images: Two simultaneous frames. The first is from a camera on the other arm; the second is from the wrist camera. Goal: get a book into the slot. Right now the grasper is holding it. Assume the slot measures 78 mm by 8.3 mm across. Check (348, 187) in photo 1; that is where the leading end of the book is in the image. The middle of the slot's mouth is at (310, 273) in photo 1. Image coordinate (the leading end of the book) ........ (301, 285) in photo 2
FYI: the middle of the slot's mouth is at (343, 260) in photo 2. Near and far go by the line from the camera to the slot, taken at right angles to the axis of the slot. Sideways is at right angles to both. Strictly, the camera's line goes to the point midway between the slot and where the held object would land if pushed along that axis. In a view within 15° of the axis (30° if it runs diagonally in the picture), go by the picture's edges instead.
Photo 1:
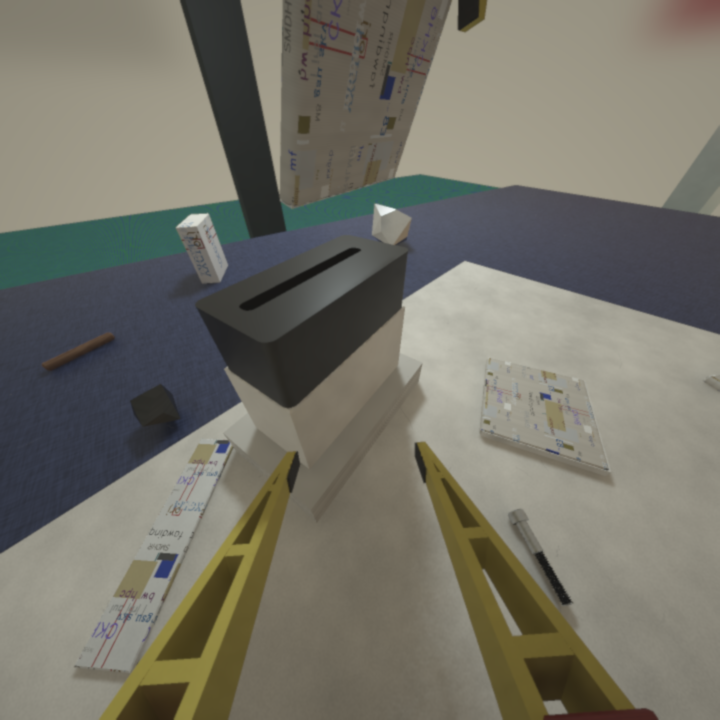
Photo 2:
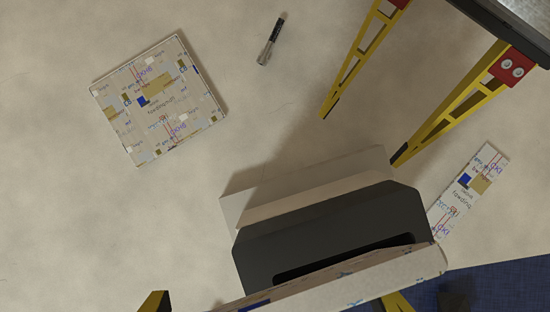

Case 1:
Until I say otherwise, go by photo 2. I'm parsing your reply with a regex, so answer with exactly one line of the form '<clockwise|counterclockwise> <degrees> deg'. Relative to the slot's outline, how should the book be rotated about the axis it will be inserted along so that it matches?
clockwise 2 deg
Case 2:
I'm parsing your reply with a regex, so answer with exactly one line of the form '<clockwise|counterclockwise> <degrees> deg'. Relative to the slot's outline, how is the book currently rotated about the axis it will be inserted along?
counterclockwise 2 deg
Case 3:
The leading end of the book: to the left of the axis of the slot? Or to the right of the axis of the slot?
Left
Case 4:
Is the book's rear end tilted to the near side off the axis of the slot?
Yes
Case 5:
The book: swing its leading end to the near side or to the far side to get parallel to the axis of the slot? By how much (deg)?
19 deg to the near side
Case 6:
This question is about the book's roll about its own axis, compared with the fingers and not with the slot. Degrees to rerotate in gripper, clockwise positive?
+15°
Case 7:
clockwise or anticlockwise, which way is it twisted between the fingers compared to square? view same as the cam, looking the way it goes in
anticlockwise
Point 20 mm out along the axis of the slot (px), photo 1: (303, 228)
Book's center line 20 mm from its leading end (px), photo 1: (360, 128)
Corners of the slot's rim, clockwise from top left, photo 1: (236, 305), (351, 246), (363, 249), (249, 312)
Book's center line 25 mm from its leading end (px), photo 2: (298, 290)
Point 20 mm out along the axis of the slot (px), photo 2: (351, 274)
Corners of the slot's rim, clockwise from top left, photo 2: (271, 276), (411, 230), (416, 245), (276, 290)
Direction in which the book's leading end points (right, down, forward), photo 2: [0.12, 0.26, 0.96]
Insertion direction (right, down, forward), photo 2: [0.00, -0.04, 1.00]
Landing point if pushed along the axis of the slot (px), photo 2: (297, 261)
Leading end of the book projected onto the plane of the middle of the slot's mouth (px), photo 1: (351, 260)
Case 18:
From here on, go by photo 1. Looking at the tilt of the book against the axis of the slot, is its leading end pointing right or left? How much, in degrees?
15 deg left
